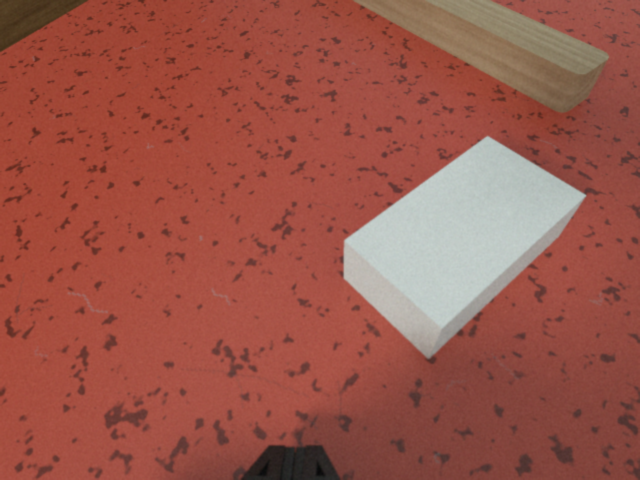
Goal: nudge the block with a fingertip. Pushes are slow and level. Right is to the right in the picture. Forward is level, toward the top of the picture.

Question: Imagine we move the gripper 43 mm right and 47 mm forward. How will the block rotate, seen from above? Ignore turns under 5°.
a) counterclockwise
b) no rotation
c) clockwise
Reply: a
